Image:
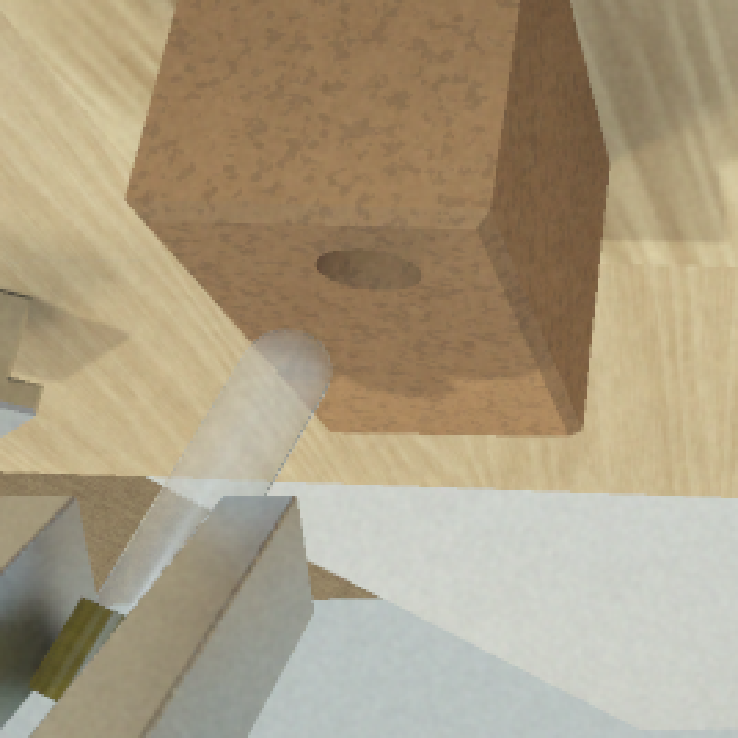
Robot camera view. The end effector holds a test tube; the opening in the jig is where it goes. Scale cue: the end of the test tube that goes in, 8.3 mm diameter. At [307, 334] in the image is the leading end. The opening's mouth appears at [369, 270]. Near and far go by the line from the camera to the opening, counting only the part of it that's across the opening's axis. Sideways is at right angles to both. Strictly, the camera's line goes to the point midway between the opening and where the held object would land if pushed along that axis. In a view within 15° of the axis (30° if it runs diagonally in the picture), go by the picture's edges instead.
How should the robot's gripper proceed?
Swing the test tube's rear end 19 deg right and 9 deg towards the camera, pivoting on its leading end. Shift the test tube 4 mm right and 7 mm towards the camera. Then slide it straight in.
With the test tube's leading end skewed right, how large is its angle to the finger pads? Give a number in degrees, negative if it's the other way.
+21
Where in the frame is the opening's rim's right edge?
[422, 278]
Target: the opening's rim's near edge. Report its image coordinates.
[373, 251]
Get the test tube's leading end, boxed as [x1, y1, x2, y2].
[289, 325, 326, 344]
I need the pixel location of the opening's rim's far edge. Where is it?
[365, 289]
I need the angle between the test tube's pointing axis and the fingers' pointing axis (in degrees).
48
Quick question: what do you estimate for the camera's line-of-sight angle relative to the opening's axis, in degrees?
68
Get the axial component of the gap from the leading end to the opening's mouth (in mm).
5
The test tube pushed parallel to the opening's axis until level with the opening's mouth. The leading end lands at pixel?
[316, 289]
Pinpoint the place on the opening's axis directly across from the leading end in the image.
[361, 317]
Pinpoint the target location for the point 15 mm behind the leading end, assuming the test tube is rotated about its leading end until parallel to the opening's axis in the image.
[277, 488]
